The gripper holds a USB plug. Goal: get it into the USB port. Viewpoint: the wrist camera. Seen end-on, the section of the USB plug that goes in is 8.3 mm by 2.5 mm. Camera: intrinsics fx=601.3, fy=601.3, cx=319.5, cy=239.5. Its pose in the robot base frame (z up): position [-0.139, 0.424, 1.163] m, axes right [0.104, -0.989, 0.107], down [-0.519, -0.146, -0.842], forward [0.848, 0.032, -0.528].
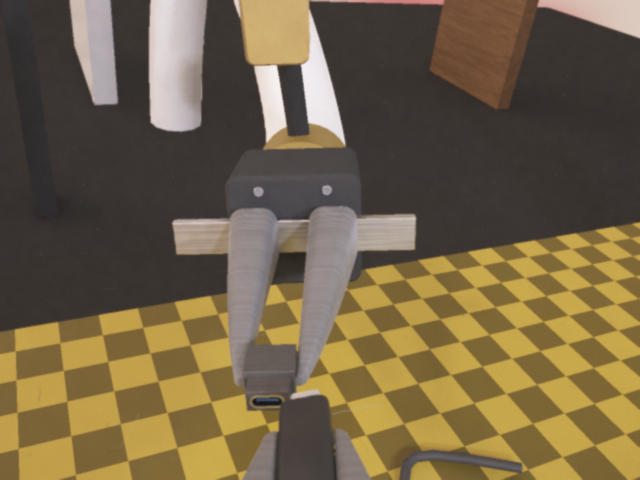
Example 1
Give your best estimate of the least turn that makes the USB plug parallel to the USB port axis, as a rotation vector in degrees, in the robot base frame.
[0, -3, -2]
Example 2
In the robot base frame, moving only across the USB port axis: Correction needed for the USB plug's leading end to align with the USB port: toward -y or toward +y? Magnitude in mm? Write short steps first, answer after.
Move to the right ≈ -10.8 mm, along [0.08, -1.00, 0.01]
Move further from the camera ≈ 6.3 mm, along [-0.18, -0.03, -0.98]
y: -10.8 × -1.0 + 6.3 × -0.03 = 10.6 mm
So: +y, 10.6 mm
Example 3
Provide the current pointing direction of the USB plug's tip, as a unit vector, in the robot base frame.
[0.97, 0.11, -0.23]
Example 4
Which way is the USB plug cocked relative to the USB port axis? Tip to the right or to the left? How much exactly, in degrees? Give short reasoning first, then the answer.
Tip at (305, 394)
30 mm back along its center line: (306, 465)
If it were straight, that would be at (301, 470)
The difference has a component of 4.0 px to the right
At about 4.17 px/mm, that's 4.0 / 4.17 = 1.0 mm
Its tail end leans asin(1.0 / 30) = 2° that way, so its tip points to the left
So: Left, 2°
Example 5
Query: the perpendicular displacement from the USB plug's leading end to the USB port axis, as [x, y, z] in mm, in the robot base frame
[-2.0, 10.6, -6.3]
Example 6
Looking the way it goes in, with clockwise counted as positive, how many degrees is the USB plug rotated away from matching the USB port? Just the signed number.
-9
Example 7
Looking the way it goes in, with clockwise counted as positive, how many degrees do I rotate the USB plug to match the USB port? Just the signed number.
+9
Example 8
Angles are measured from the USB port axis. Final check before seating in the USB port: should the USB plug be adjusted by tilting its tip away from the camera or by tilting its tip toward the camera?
It should be adjusted by tilting its tip 3° toward the camera.
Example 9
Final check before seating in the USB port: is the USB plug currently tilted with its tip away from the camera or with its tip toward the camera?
It is tilted with its tip 3° away from the camera.
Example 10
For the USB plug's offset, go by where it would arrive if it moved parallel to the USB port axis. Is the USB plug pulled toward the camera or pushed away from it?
pulled
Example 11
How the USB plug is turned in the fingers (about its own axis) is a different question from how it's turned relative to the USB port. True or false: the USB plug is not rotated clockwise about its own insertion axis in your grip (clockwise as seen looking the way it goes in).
True
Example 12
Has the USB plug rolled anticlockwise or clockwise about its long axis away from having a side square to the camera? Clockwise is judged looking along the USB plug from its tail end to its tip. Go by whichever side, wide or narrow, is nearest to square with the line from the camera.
Anticlockwise
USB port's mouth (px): (267, 401)
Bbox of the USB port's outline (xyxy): [252, 397, 282, 406]
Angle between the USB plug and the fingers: 1°
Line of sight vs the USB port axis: 37°
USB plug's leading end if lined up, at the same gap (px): (266, 409)
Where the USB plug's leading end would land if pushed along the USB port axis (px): (305, 387)
